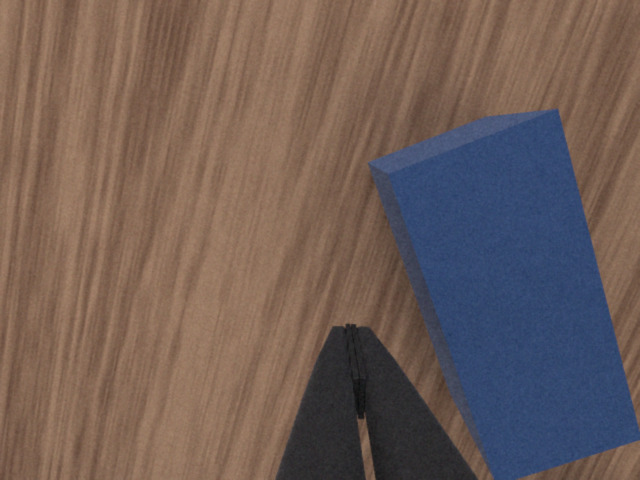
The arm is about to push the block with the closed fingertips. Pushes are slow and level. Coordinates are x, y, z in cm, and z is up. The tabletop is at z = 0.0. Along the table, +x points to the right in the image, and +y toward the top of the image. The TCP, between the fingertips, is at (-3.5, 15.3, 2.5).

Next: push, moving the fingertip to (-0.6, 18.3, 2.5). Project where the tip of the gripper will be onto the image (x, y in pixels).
(459, 237)

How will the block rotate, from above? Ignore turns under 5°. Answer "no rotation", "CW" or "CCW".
CW
